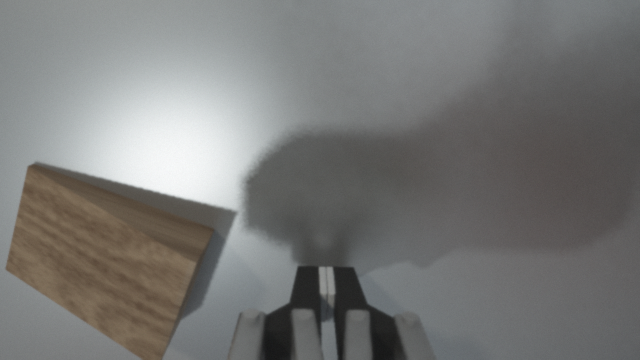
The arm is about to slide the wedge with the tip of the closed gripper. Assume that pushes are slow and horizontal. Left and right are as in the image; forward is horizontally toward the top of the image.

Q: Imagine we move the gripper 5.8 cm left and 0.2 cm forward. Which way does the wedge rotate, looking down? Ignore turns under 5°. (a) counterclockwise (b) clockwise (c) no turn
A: c
